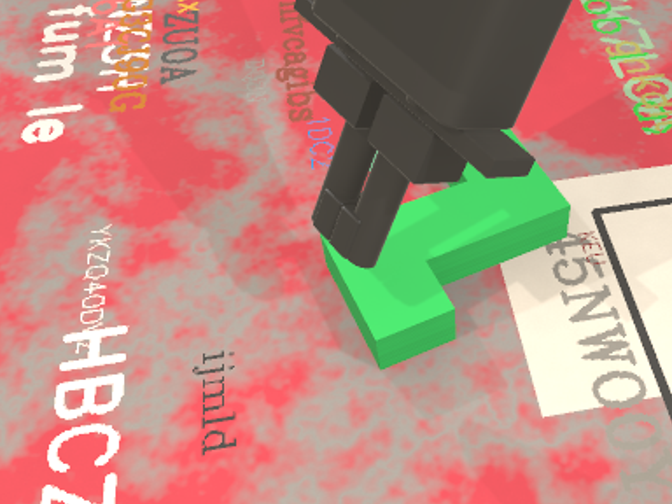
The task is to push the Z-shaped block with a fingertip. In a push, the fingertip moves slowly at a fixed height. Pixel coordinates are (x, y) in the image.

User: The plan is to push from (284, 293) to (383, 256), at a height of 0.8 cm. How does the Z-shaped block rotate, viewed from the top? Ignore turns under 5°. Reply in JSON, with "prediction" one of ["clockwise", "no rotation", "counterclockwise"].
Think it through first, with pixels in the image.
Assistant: In the image, it goes mostly right.
The center of mass is at (448, 235).
The push's line passes through the center of mass.
Pushing right, through the center of mass, slides it with almost no turn.
Answer: {"prediction": "no rotation"}
